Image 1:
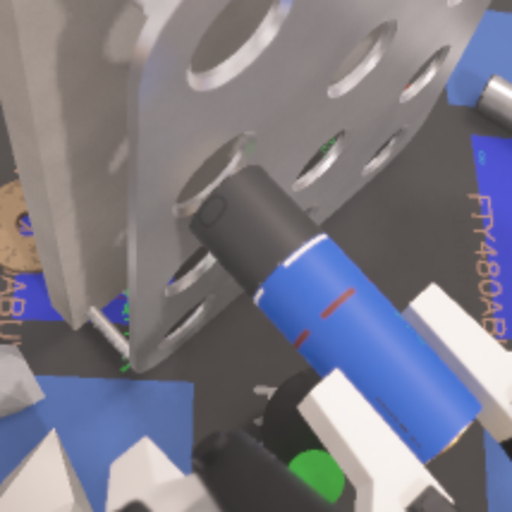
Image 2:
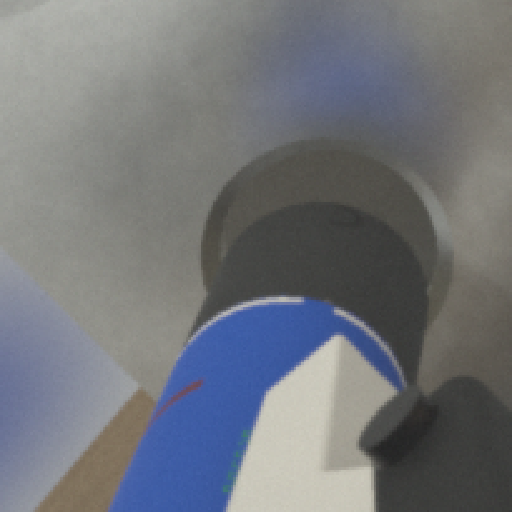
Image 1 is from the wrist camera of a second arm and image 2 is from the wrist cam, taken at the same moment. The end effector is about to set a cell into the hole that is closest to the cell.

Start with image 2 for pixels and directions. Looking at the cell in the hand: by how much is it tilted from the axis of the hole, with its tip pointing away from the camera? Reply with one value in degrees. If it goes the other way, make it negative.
-2
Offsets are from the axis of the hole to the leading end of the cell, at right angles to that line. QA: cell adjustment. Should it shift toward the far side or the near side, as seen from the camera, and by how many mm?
Near side, 2.4 mm
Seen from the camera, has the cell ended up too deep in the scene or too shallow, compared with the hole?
Too deep
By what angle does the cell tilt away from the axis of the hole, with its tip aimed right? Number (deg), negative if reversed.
1
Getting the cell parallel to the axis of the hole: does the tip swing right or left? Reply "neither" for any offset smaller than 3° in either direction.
neither
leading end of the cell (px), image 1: (224, 198)
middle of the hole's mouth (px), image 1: (216, 175)
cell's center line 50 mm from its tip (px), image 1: (382, 369)
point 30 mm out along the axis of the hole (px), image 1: (314, 271)
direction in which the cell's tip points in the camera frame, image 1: [-0.64, -0.73, 0.26]
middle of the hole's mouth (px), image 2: (327, 258)
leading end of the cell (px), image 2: (321, 300)
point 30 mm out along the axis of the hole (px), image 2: (291, 397)
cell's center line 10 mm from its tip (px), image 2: (307, 348)
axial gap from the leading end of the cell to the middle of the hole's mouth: 4.7 mm
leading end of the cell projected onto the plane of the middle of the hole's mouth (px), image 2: (326, 281)
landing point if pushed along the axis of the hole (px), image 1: (209, 183)
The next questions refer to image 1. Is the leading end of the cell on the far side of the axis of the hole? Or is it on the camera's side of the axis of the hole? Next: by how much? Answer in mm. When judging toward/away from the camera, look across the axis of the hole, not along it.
far side, 0.9 mm
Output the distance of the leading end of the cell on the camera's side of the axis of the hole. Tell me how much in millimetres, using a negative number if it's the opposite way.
-0.9
